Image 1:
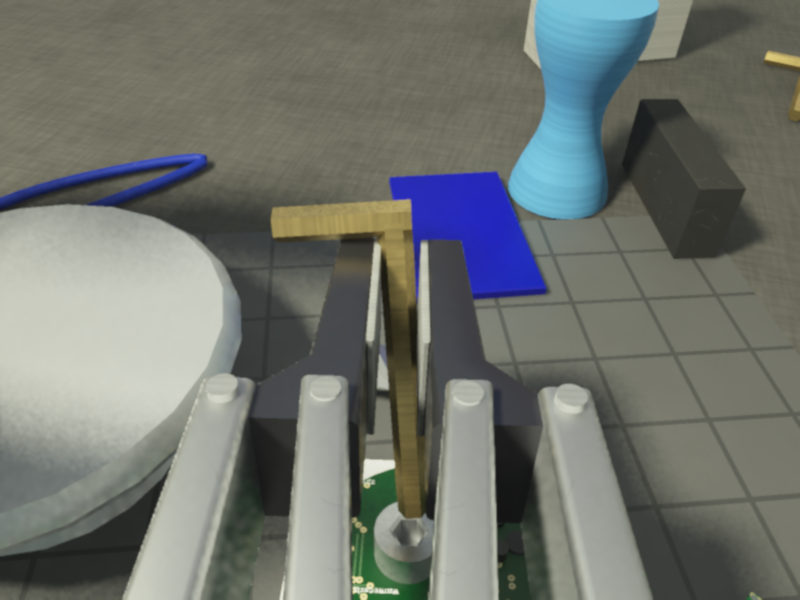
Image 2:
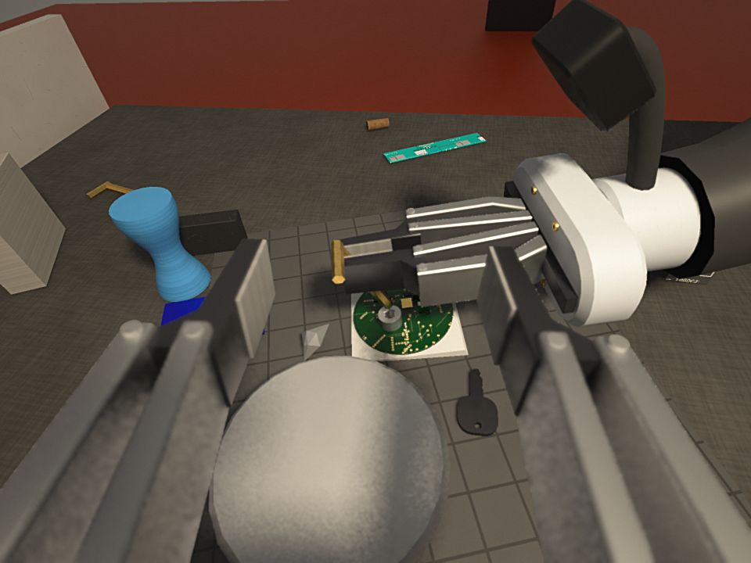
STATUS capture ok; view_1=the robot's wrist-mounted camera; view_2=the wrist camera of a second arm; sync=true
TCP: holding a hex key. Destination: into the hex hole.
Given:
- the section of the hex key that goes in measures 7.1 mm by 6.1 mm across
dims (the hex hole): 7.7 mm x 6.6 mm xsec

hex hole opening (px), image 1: (409, 530)
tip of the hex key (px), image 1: (413, 511)
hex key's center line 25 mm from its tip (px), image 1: (406, 412)
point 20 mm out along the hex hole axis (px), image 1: (411, 477)
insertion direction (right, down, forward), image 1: [-0.02, 0.78, 0.62]
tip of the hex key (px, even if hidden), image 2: (389, 305)
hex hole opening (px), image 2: (389, 313)
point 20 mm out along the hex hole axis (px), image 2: (386, 295)
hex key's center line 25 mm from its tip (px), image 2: (372, 286)
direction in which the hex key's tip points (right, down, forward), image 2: [0.46, 0.53, 0.71]
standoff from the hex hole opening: 0.0083 m
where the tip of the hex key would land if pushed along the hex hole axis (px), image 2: (390, 312)
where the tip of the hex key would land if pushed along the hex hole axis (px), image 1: (412, 532)
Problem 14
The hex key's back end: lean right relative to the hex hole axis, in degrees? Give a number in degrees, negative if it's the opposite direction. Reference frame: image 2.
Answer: -21
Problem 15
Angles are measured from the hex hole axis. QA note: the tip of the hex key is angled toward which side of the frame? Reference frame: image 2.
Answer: Right
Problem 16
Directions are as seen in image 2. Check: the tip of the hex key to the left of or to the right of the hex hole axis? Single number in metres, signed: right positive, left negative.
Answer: 0.0006
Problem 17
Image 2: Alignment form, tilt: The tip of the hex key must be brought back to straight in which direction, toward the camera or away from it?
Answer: The tip must be brought back 5° toward the camera.
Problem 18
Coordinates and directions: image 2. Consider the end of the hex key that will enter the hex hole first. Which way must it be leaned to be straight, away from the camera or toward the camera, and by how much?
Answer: Toward the camera, 5°
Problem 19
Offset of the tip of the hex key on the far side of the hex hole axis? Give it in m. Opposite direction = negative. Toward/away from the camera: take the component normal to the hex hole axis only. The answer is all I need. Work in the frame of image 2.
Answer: 0.0008
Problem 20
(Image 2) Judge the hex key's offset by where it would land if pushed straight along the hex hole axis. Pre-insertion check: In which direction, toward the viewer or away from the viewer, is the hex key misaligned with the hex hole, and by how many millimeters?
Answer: Away from the viewer, 0.8 mm
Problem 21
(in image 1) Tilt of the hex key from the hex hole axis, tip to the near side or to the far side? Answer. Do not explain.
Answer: near side
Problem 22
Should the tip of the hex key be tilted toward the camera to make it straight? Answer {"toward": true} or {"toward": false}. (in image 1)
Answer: {"toward": false}
